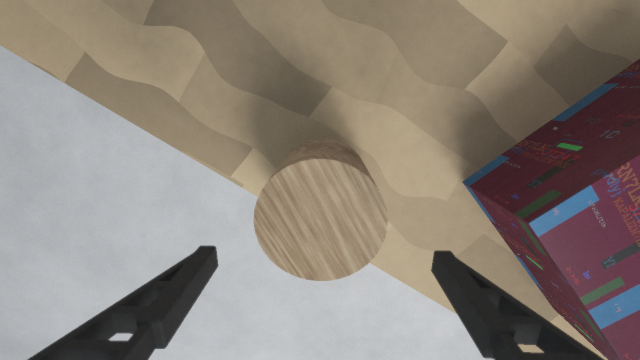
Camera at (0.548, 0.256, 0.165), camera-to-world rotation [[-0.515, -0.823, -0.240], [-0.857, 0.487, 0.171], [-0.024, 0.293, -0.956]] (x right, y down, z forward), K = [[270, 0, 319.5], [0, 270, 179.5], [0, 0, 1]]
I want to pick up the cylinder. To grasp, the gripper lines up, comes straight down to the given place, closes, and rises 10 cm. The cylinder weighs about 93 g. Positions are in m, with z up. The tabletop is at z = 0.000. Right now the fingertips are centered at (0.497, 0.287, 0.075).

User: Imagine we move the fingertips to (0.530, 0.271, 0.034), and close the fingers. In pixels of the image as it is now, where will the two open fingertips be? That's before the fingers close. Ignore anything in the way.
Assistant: (236, 144) and (404, 146)

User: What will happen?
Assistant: A finger catches its edge, and pushes it aside.
